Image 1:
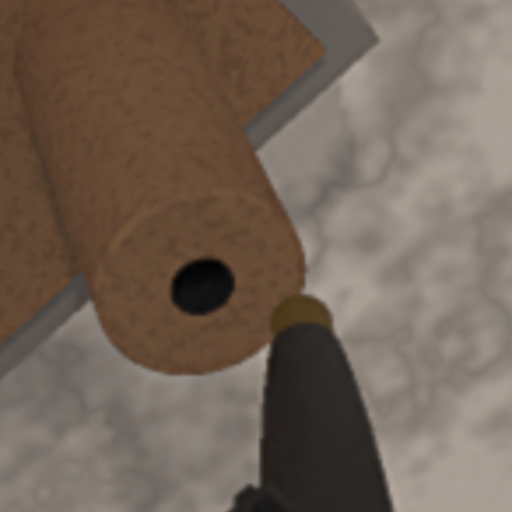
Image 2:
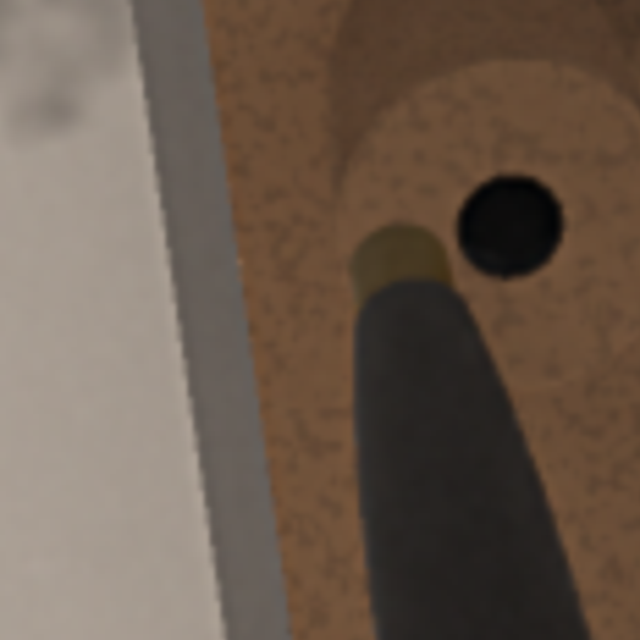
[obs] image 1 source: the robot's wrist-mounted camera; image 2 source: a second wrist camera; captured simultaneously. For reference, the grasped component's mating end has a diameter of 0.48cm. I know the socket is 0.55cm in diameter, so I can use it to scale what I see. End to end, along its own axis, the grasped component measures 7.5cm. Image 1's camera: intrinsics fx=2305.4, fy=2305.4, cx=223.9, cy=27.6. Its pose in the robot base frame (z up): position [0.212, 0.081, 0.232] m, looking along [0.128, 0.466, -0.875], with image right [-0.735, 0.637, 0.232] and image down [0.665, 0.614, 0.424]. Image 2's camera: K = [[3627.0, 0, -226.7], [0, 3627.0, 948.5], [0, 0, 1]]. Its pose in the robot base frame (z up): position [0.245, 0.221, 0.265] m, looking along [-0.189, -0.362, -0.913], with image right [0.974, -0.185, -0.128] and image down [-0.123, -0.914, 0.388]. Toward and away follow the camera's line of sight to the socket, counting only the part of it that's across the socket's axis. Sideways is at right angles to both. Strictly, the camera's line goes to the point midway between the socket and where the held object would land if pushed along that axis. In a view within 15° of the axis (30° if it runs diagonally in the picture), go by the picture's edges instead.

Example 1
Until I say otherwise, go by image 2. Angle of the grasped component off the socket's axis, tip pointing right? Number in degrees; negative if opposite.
-5
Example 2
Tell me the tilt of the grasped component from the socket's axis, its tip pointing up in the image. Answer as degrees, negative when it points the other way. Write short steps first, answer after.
Tip at [398, 265]
30 mm back along its center line: [471, 597]
If it were straight, that would be at [419, 423]
The difference has a component of 180.0 px down in the image
At about 23.32 px/mm, that's 180.0 / 23.32 = 7.7 mm
Its rear end leans asin(7.7 / 30) = 15° that way, so its tip points up in the image
Final answer: +15
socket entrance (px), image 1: [202, 286]
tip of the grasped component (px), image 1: [301, 322]
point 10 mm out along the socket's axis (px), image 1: [231, 354]
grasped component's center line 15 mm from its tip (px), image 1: [312, 405]
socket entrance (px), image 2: [510, 226]
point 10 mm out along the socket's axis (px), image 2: [521, 269]
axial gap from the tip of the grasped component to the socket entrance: 11.1 mm
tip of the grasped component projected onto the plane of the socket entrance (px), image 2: [392, 219]
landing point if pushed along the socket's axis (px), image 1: [265, 249]
